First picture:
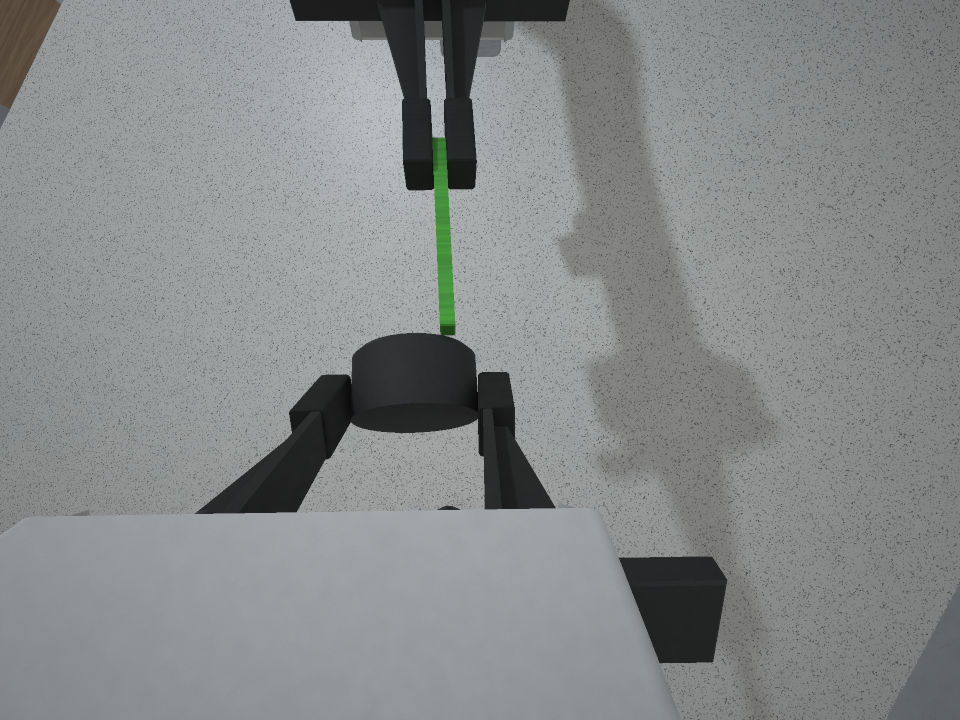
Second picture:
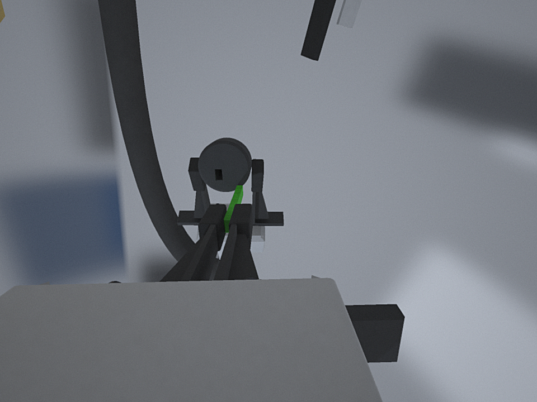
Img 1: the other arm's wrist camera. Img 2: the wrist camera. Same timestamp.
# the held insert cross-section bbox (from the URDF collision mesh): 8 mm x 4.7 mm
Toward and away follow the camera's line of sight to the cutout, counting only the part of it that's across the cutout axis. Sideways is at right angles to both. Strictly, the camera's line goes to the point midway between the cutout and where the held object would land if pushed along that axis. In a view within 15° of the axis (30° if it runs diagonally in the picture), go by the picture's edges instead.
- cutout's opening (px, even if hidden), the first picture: (399, 349)
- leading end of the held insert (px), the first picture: (447, 330)
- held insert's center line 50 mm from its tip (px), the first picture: (441, 198)
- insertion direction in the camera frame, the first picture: [0.07, 0.94, -0.34]
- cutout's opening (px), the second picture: (218, 174)
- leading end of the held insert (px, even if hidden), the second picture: (240, 190)
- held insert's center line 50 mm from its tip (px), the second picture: (233, 211)
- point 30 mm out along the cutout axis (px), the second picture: (211, 184)
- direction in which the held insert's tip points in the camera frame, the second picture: [-0.01, -0.31, 0.95]
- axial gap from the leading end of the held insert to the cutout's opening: 0 mm
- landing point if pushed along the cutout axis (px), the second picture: (240, 190)
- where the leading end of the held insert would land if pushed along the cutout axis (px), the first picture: (447, 331)
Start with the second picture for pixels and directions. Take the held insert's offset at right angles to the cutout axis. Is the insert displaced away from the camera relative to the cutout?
Yes
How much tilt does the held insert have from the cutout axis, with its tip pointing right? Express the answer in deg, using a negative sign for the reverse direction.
0.4
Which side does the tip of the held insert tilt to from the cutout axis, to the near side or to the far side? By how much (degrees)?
far side, 0.8°
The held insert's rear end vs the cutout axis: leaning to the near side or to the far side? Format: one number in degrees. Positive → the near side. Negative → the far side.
0.8
